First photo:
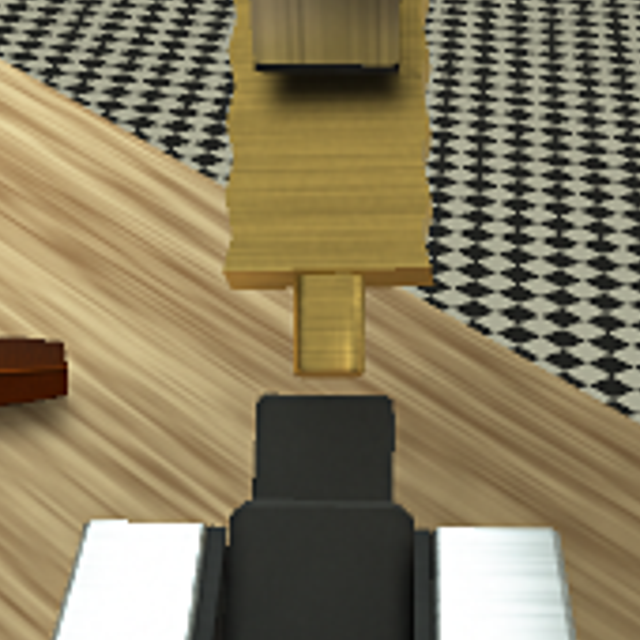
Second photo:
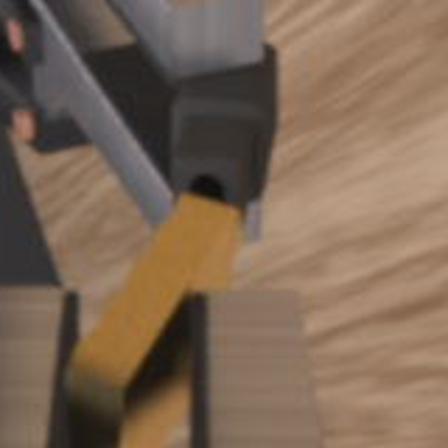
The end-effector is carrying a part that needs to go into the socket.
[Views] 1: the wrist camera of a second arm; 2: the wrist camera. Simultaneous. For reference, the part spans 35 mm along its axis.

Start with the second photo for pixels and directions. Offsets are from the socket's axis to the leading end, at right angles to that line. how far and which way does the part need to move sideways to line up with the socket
2.9 mm left

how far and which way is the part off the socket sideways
2.9 mm right

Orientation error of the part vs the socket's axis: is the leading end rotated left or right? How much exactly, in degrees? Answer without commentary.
Right, 12°

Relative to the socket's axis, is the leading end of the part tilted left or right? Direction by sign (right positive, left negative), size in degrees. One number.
12

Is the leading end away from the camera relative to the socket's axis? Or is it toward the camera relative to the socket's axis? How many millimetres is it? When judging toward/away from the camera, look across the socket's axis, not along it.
Toward, 0.6 mm
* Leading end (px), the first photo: (329, 374)
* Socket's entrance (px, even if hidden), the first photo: (326, 413)
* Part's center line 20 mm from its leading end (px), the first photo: (330, 127)
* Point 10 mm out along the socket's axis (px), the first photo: (330, 293)
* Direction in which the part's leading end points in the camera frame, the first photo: [0.00, 0.91, -0.41]
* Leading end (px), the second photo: (229, 227)
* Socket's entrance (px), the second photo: (207, 199)
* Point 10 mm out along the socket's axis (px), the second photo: (192, 256)
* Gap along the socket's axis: 4.6 mm
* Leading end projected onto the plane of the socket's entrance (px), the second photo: (234, 202)
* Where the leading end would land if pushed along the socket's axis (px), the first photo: (327, 430)

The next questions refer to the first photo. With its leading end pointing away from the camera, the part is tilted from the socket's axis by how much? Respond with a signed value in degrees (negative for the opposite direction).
12

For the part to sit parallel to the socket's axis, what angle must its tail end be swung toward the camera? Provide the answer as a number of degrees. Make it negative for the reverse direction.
-12
